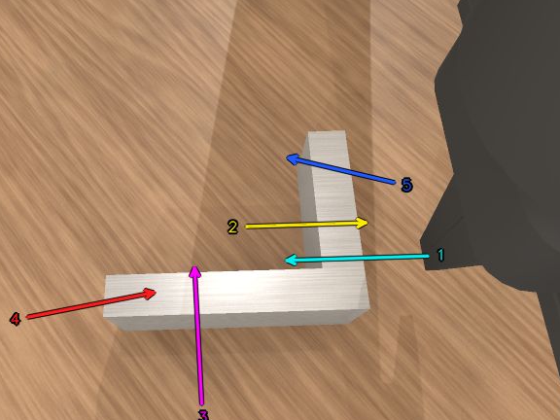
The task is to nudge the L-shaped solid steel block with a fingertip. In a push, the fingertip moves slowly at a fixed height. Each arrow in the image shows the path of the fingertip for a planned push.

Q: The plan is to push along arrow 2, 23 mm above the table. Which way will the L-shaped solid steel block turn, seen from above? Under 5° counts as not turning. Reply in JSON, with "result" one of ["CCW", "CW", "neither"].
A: {"result": "CW"}

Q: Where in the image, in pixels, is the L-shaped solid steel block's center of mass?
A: [271, 266]

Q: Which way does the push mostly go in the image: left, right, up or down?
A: right

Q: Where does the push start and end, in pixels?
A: From [246, 226] to [365, 222]
